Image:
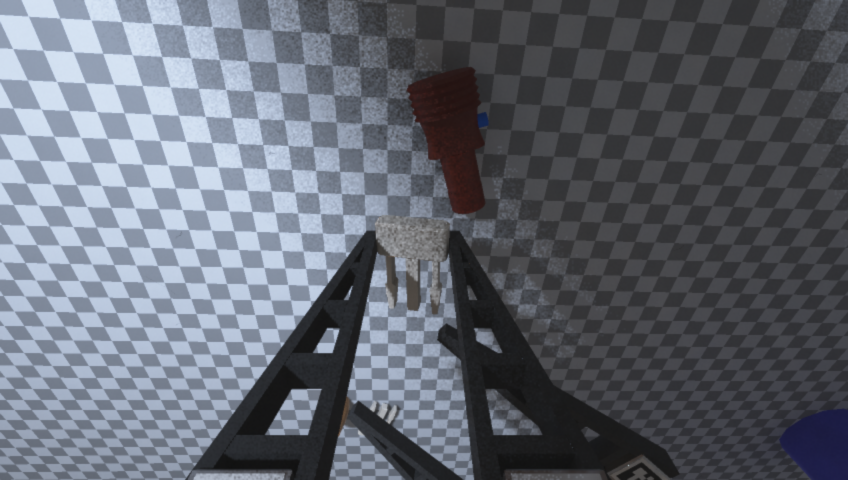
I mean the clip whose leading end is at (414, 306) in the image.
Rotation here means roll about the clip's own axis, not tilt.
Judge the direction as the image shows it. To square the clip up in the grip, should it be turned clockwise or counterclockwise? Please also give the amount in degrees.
Counterclockwise, 11 degrees
